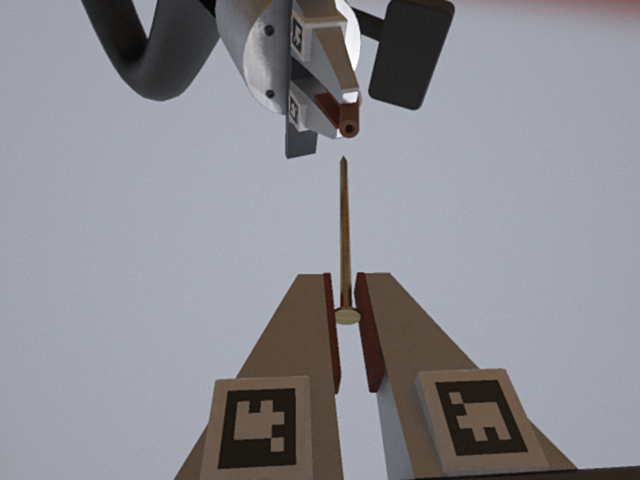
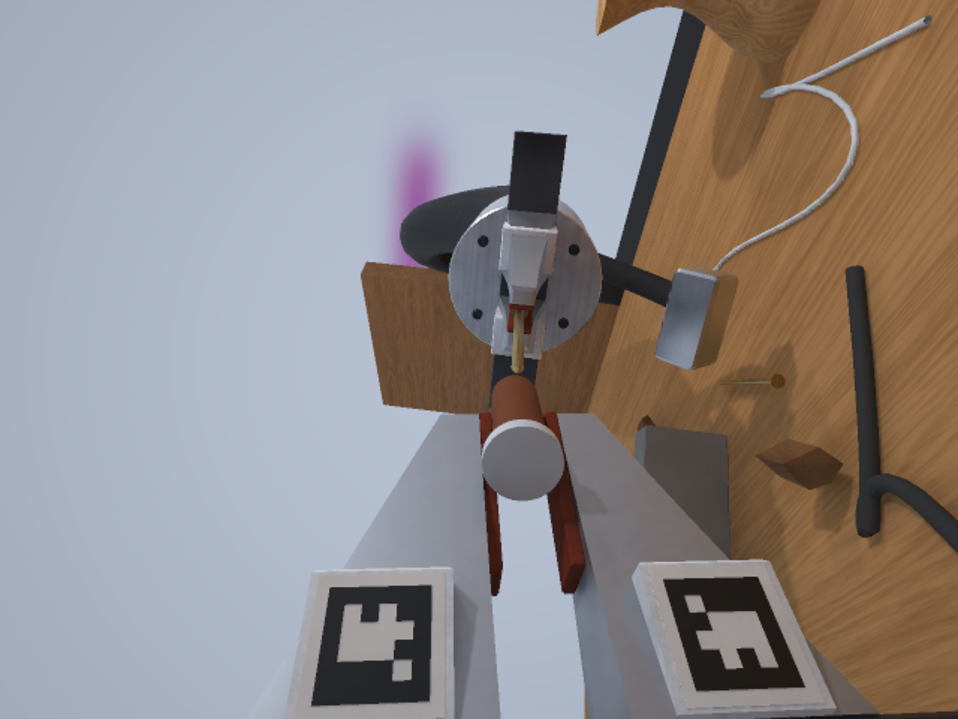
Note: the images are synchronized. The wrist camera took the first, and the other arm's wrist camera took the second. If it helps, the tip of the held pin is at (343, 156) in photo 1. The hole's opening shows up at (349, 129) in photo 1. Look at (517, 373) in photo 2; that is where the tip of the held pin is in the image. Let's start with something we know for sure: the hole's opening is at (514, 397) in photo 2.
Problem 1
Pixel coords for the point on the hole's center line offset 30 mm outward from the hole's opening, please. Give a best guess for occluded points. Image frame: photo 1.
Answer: (348, 169)
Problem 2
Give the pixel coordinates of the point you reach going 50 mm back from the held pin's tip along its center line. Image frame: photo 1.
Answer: (345, 245)
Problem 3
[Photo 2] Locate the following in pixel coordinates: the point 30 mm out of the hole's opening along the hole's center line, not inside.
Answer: (509, 357)
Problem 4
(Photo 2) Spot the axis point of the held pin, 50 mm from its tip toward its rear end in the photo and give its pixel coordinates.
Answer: (518, 325)
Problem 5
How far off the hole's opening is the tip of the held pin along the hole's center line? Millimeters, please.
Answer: 24 mm
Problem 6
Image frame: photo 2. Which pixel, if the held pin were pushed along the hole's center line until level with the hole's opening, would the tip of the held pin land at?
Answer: (523, 407)
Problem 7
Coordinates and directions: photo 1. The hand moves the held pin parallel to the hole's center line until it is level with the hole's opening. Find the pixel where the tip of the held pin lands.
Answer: (344, 124)
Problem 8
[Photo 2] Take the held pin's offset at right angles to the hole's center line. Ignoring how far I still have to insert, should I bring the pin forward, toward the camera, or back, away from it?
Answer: I should bring it forward.
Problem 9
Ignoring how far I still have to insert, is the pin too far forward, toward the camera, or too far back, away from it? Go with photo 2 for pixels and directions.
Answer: It's too far back.
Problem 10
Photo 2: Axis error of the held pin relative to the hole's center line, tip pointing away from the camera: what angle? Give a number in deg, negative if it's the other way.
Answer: 1
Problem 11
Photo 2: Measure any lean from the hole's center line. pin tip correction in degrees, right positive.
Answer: 3
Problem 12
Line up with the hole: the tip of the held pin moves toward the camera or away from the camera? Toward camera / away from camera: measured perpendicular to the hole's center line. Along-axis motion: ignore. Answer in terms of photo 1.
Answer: Away
